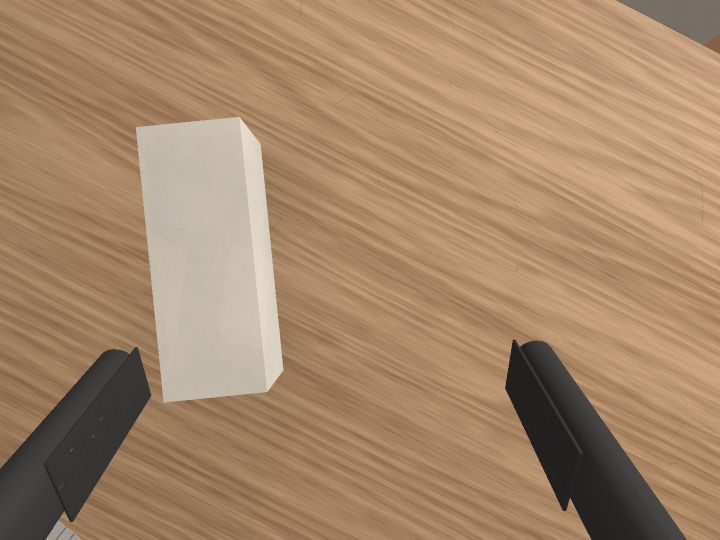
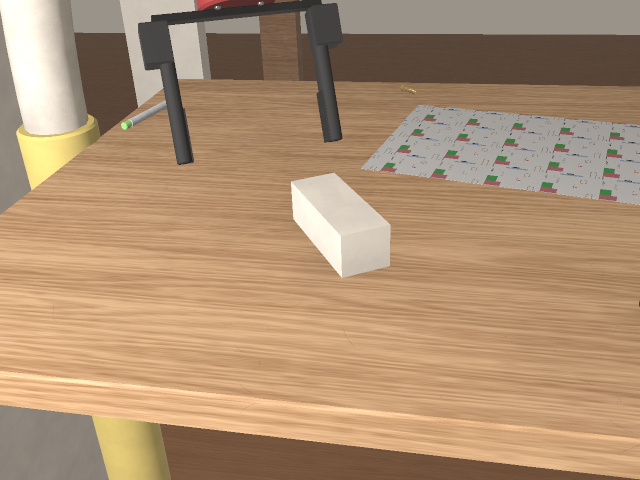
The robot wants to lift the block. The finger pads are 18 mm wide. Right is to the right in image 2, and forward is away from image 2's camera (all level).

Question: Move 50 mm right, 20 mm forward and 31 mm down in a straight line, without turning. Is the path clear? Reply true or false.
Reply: true
